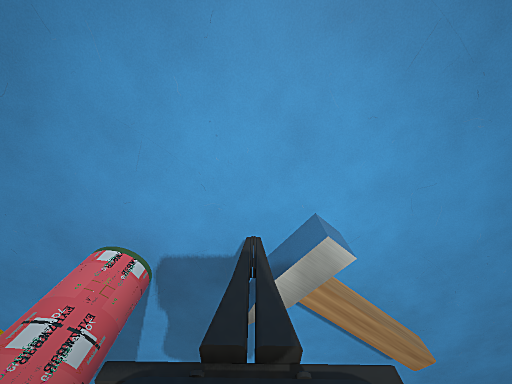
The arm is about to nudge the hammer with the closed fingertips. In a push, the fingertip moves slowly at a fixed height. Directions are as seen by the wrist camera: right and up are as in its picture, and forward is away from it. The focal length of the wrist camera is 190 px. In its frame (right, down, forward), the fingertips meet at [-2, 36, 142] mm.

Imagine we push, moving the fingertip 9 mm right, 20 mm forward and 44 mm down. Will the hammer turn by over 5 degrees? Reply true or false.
true
